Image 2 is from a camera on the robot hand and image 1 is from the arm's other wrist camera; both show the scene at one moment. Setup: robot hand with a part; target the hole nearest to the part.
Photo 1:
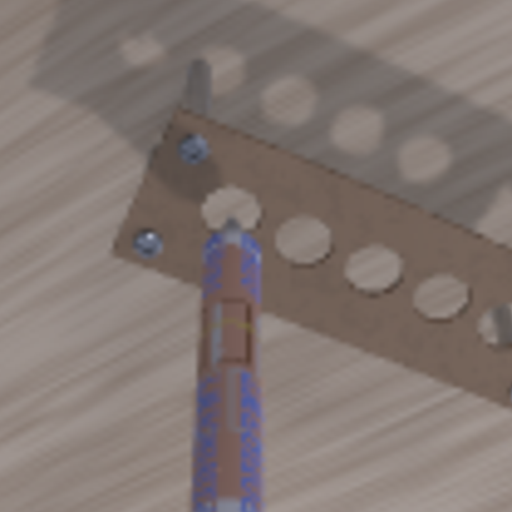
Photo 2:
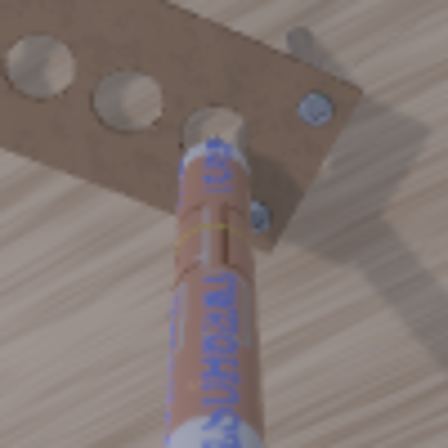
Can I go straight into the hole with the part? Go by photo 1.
Yes. It's lined up and straight, so slide it straight in.
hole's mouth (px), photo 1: [231, 214]
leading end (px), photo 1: [232, 216]
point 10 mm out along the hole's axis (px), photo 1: [230, 242]
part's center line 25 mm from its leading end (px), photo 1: [230, 293]
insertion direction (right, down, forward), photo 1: [-0.01, -0.69, 0.73]
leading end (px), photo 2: [214, 137]
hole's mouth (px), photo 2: [215, 139]
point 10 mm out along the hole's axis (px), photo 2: [215, 165]
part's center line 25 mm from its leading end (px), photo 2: [214, 207]
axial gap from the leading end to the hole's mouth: 0 mm
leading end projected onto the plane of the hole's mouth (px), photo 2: [214, 136]
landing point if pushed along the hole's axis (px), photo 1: [232, 215]
